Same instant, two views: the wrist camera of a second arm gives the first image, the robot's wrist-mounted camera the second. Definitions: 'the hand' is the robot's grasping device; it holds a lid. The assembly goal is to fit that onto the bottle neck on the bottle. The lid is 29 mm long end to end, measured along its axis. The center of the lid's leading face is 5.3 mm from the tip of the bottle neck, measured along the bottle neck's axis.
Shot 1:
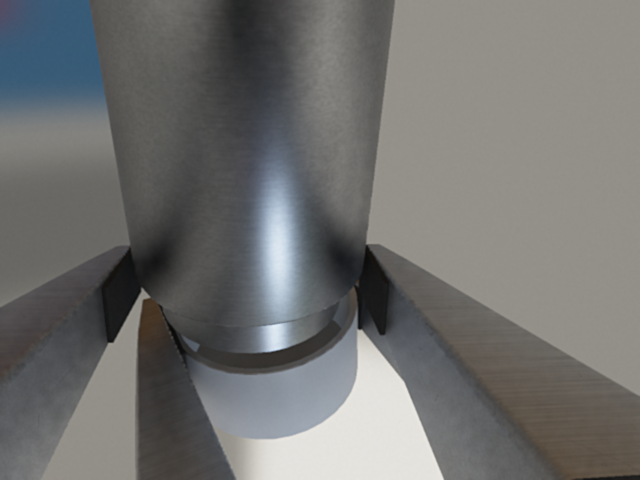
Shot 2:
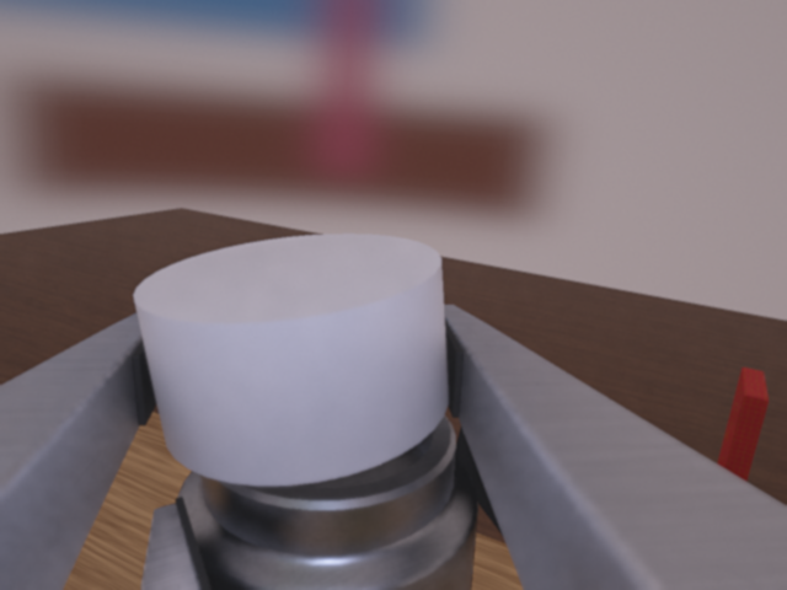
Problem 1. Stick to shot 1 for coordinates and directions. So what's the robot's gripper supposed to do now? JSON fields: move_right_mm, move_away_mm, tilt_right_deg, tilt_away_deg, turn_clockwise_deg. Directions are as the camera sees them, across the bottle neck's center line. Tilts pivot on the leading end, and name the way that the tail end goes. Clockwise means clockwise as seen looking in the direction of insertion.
{"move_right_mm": -3.6, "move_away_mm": -2.3, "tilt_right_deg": -6, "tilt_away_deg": -2, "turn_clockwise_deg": 0}
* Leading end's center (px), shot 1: (264, 301)
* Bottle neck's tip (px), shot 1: (252, 293)
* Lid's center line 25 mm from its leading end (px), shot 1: (272, 357)
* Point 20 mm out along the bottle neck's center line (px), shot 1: (253, 342)
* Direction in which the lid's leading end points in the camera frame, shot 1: [-0.05, -0.82, -0.57]
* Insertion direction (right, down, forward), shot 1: [0.05, -0.85, -0.53]
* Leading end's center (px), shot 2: (309, 402)
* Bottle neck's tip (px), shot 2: (330, 427)
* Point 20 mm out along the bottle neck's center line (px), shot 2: (330, 337)
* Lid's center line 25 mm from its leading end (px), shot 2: (294, 287)
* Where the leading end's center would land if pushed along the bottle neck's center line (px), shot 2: (309, 425)
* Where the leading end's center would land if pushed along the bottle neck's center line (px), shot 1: (264, 288)

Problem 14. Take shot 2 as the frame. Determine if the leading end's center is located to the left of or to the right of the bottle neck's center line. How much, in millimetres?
Left, 4.2 mm

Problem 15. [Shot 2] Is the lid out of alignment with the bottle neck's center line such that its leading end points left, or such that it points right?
Right
